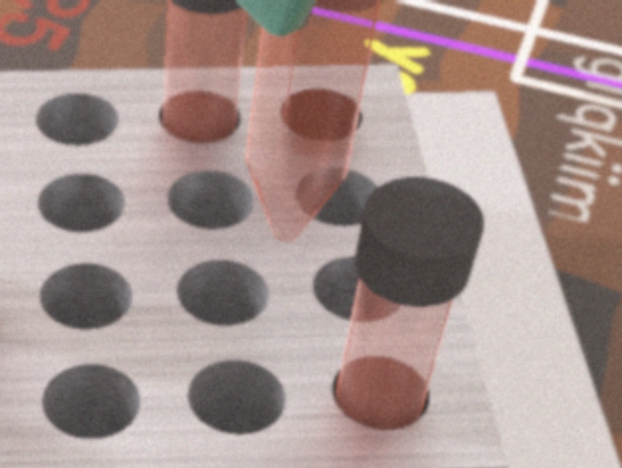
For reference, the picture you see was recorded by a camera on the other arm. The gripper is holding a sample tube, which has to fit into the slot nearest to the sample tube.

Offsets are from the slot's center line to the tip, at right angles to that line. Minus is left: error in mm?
4.3 mm
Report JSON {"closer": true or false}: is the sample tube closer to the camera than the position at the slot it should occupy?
{"closer": false}
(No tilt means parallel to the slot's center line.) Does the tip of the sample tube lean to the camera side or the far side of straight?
It leans to the camera side, by 3.5°.
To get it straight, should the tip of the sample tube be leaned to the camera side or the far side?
Lean it 3.5° to the far side.
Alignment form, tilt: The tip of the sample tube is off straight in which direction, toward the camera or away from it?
The tip is off straight by 3.5° toward the camera.
